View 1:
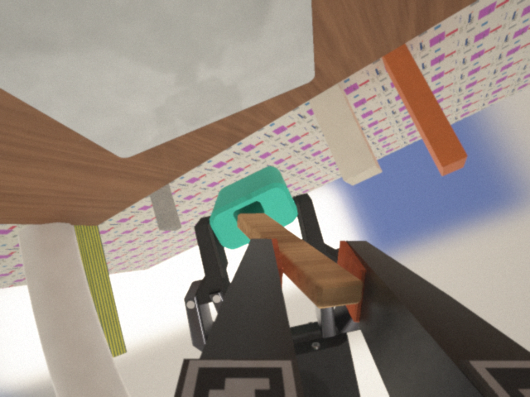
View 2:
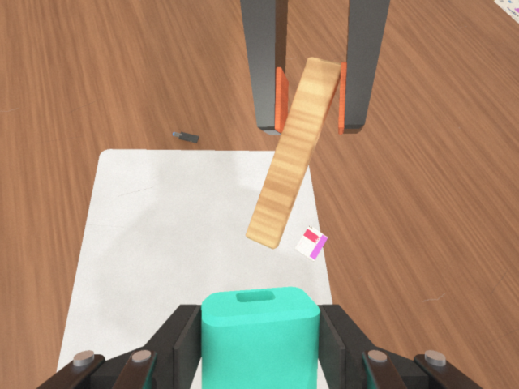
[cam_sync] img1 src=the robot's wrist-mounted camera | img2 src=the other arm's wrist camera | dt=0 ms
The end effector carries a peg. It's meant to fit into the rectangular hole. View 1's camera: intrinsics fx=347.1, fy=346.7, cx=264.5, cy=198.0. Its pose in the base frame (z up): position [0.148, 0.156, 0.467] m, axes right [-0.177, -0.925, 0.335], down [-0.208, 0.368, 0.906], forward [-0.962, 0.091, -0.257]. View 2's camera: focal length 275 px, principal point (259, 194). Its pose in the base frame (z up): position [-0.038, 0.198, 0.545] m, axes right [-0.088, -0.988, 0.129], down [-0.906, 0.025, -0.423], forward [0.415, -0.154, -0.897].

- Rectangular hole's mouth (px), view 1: (248, 213)
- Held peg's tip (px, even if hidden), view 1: (251, 220)
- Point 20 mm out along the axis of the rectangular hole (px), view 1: (248, 226)
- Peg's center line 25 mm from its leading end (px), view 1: (271, 236)
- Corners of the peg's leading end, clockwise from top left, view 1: (239, 215), (264, 214), (263, 225), (238, 225)
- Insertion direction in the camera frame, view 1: [-0.04, -0.26, 0.96]
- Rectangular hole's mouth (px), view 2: (255, 296)
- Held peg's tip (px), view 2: (261, 242)
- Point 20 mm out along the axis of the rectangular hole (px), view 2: (256, 249)
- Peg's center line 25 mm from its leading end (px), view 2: (281, 186)
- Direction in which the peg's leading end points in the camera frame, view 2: [-0.33, 0.94, 0.11]
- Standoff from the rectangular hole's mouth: 22.0 mm
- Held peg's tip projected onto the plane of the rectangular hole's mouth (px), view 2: (260, 292)
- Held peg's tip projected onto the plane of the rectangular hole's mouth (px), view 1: (251, 206)
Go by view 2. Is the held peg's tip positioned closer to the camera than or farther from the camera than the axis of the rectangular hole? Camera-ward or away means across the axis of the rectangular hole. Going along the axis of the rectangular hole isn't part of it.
Farther
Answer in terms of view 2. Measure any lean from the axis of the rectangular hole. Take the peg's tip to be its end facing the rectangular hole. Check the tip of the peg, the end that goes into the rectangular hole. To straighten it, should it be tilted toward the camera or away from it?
Toward the camera
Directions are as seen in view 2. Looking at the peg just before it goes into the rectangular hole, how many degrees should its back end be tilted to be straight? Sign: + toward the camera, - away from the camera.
-2°
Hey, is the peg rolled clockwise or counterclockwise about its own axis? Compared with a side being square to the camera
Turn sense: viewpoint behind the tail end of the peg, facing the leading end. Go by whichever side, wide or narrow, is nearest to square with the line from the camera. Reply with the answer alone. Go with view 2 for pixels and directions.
Clockwise
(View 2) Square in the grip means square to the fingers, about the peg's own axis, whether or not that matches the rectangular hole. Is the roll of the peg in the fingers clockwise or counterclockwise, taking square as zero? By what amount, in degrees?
2° clockwise
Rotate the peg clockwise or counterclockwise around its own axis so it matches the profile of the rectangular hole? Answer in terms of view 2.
Counterclockwise
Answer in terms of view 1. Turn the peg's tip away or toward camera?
toward
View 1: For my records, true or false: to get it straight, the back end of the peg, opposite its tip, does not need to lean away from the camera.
False
